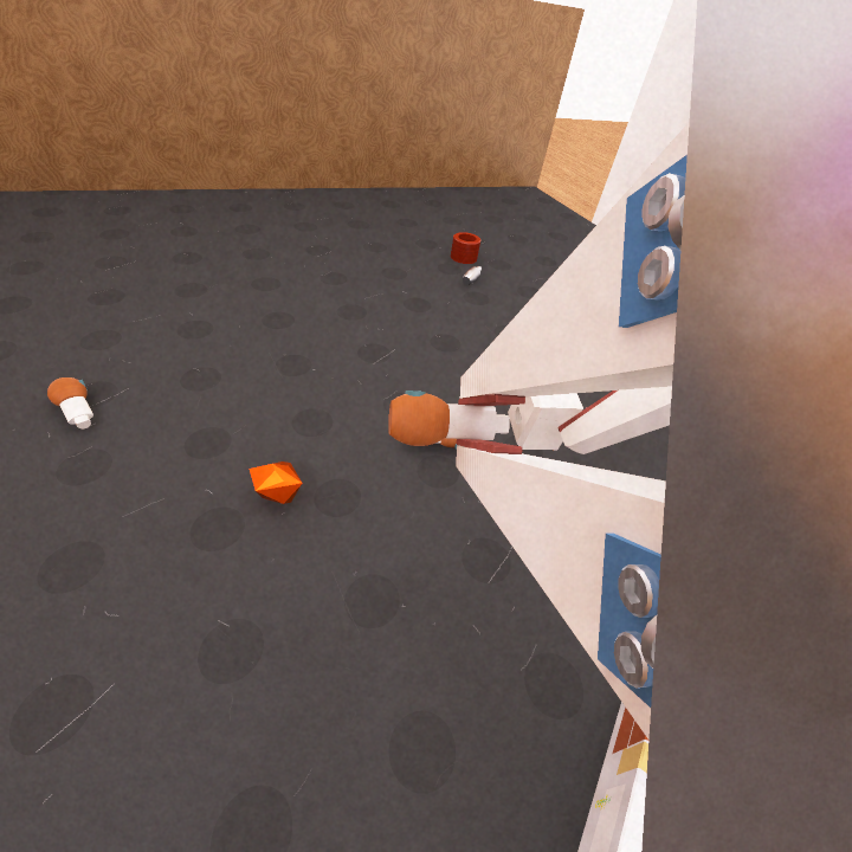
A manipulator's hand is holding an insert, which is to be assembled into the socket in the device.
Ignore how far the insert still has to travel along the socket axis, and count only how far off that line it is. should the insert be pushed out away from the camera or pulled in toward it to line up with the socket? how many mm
pushed out away from the camera, 5.9 mm
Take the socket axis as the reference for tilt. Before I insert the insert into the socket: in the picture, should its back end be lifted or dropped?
Dropped
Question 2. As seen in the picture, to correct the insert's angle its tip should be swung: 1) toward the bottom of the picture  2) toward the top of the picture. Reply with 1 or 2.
2
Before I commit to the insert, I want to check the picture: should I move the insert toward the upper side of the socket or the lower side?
Move it toward the upper side in the picture.
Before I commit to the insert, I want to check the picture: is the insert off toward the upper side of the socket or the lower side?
It's off toward the lower side in the picture.
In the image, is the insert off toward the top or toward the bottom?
Bottom
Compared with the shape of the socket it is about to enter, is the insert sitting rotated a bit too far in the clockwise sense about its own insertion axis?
Yes
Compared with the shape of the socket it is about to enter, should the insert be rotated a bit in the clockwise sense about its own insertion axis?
No
